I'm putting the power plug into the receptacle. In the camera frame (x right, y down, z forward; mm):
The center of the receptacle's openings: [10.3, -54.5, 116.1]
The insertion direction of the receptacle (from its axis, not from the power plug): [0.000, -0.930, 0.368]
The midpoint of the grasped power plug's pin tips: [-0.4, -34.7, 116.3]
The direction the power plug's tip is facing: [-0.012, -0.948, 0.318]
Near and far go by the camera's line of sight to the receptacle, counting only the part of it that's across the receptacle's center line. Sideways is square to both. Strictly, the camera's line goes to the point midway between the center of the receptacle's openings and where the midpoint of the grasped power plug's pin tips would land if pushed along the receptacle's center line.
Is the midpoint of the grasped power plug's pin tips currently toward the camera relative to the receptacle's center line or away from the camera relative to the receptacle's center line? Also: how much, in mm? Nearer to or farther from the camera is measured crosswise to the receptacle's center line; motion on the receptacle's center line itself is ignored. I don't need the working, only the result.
Away, 6.9 mm
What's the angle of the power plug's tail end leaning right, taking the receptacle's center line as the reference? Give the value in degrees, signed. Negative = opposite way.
1
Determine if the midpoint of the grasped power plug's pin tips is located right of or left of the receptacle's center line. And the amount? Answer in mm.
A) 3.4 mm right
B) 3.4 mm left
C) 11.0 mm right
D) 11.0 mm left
D
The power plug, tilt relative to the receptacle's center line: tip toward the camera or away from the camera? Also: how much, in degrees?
Toward, 3°
